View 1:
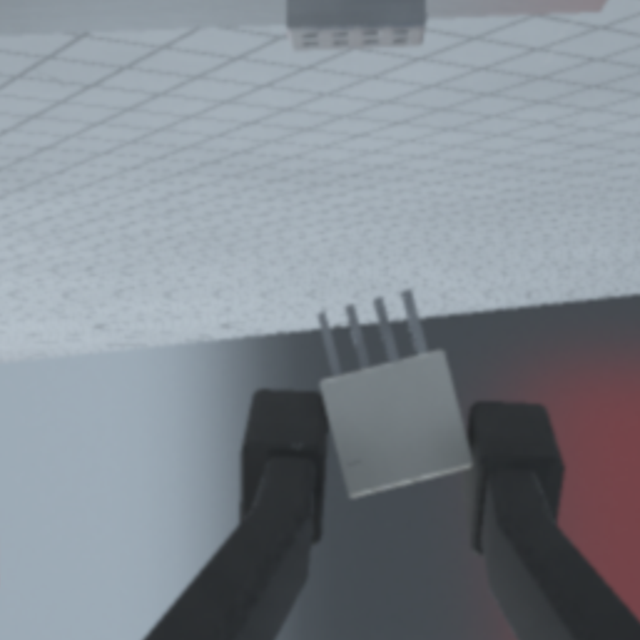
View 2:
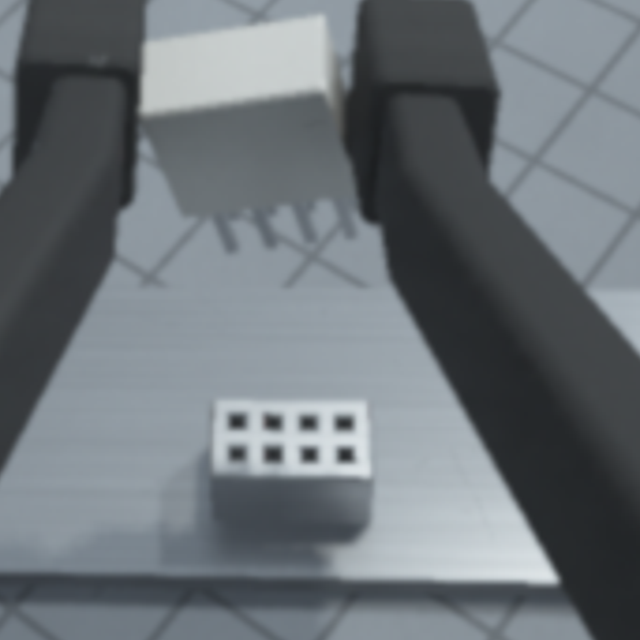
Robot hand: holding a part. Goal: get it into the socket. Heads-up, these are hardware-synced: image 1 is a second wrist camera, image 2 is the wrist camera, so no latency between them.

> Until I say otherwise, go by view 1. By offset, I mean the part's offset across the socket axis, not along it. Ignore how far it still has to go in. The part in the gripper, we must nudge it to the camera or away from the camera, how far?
To the camera, 3.6 mm.

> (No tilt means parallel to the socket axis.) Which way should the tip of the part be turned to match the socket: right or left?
Right
